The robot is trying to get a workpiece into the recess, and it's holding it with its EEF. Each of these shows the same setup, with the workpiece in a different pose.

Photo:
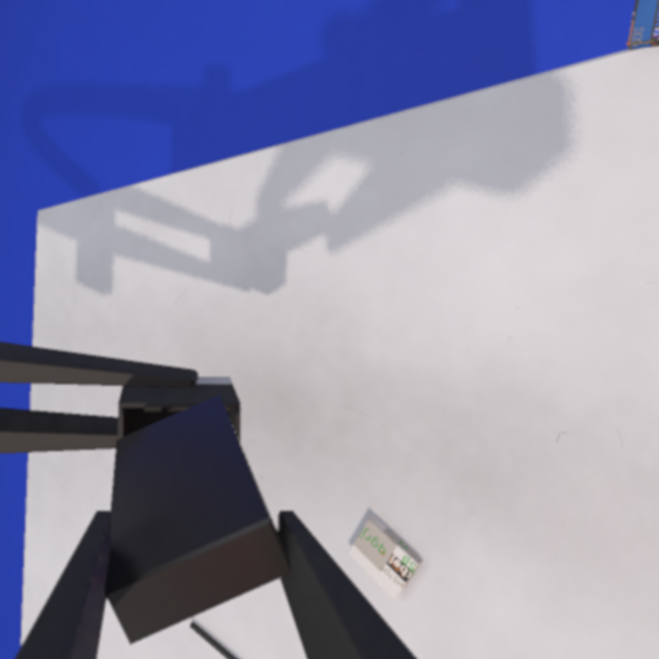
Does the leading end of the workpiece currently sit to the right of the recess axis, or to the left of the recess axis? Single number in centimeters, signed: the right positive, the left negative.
-0.14
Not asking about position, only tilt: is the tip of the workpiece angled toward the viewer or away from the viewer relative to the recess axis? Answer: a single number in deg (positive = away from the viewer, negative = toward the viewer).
-3
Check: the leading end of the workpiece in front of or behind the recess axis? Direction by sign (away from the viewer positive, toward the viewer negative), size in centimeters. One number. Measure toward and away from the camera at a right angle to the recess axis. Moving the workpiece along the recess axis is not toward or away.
-0.21
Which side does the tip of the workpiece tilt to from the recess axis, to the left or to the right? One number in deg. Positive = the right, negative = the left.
-3
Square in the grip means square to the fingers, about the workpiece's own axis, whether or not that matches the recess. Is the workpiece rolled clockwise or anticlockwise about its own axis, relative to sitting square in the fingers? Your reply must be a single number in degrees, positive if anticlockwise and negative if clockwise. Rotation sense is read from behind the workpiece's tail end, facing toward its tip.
24

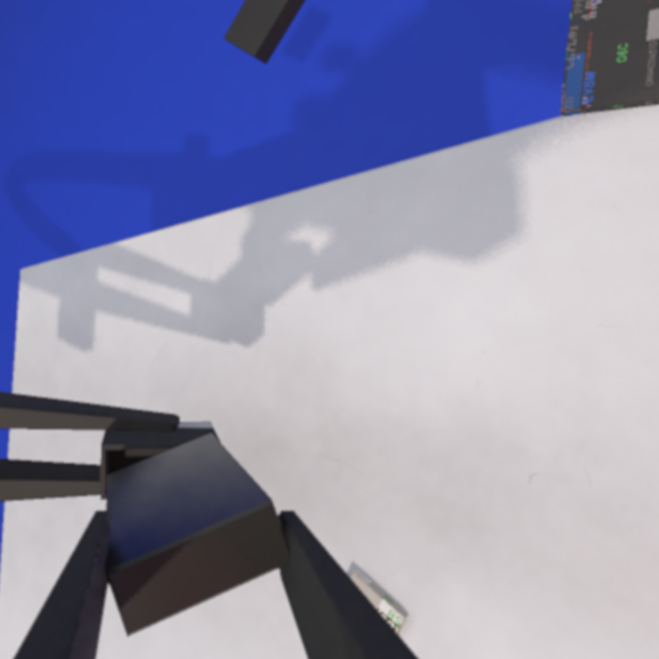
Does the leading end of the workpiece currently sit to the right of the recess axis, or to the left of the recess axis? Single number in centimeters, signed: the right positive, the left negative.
0.19
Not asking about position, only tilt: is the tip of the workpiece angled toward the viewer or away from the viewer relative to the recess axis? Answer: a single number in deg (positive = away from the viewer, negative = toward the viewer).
3
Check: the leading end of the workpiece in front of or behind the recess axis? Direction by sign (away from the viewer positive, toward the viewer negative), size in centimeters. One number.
-0.35
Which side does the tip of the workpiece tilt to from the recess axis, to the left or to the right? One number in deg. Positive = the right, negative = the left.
-4
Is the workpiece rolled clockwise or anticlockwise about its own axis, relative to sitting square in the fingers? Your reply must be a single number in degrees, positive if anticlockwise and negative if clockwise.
20

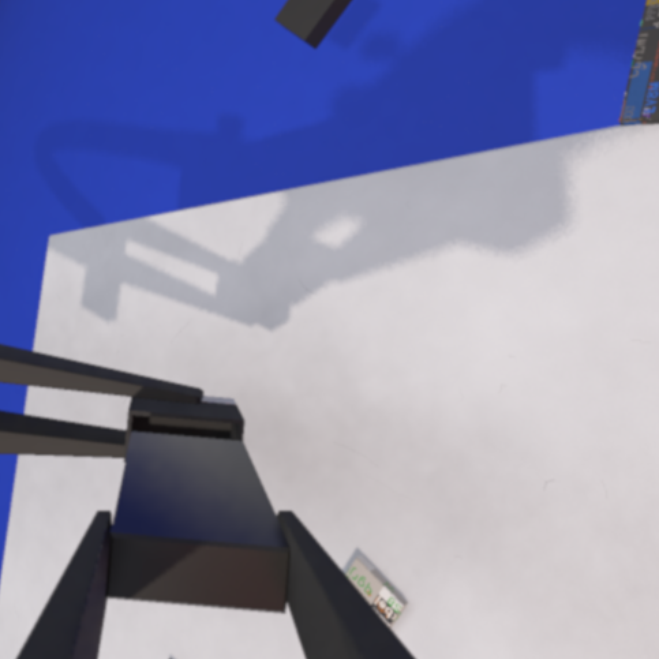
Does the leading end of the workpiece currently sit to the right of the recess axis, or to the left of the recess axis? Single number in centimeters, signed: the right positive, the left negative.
-0.02
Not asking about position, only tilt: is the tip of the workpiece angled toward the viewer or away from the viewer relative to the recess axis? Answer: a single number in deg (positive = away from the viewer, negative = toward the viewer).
0
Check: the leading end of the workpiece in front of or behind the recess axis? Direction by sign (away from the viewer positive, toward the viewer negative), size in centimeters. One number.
-0.05
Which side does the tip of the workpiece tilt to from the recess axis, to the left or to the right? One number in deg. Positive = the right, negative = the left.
0
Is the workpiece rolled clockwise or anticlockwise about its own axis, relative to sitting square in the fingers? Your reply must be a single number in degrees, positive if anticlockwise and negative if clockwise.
-5

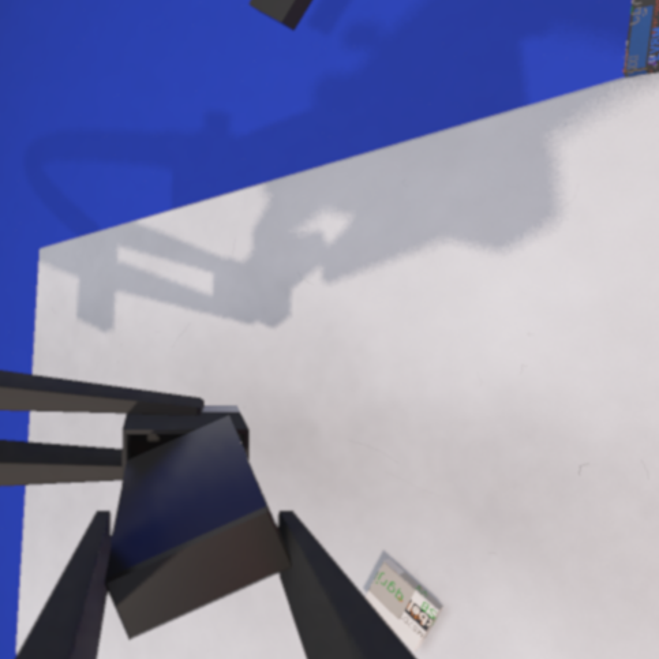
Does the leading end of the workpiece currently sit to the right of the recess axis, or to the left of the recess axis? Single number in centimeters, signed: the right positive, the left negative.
0.01
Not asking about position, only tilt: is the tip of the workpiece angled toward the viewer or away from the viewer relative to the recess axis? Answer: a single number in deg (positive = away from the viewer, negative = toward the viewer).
0
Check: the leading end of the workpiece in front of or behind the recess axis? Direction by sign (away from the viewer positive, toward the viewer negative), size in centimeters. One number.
-0.09
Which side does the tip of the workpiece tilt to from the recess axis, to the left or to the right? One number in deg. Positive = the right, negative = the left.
0
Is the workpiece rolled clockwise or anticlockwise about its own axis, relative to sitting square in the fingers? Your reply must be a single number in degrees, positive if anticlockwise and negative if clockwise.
24
